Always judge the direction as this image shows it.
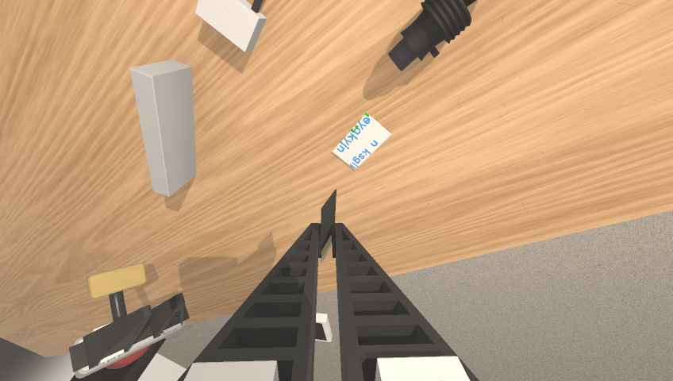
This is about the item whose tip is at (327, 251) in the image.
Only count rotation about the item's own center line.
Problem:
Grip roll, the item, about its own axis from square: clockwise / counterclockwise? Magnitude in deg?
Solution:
Clockwise, 24.5°
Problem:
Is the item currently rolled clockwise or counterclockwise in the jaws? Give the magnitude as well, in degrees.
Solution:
Clockwise, 24.5°
